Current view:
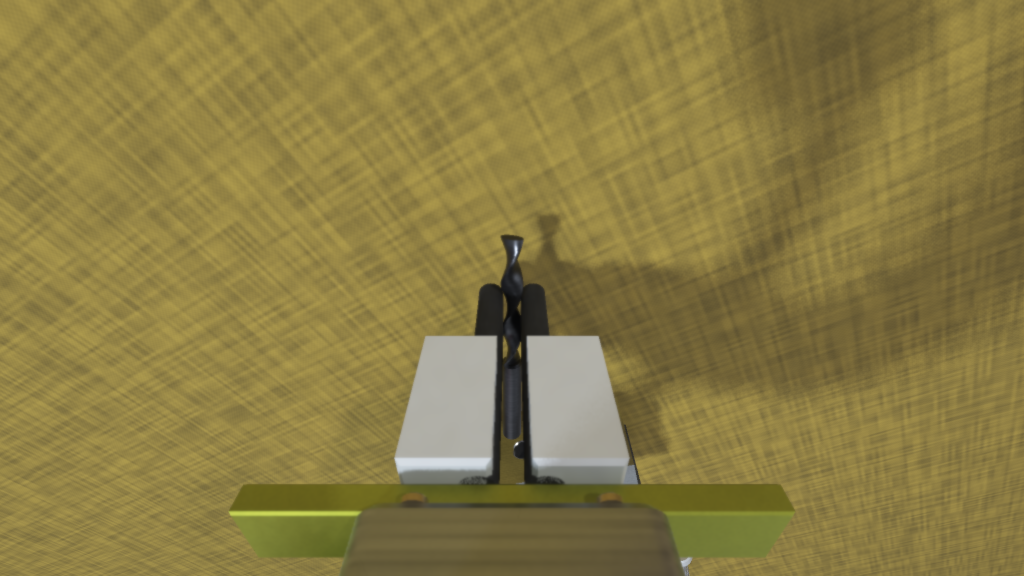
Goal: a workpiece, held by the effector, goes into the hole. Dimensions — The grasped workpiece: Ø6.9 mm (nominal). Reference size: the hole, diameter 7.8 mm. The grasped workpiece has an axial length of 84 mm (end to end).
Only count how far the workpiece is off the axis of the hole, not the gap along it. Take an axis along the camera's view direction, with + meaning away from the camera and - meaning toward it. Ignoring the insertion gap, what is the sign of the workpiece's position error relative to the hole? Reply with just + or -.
-

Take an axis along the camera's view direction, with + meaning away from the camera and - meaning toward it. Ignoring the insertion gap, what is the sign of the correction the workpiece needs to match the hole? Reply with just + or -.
+

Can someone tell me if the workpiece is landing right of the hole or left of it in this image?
It's landing left of it.

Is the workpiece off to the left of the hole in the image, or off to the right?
It's off to the left.

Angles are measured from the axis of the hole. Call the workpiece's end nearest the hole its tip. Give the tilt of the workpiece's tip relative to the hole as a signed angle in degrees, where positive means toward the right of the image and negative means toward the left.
-15.0°

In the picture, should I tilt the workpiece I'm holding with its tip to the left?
No

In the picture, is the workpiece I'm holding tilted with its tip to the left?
Yes
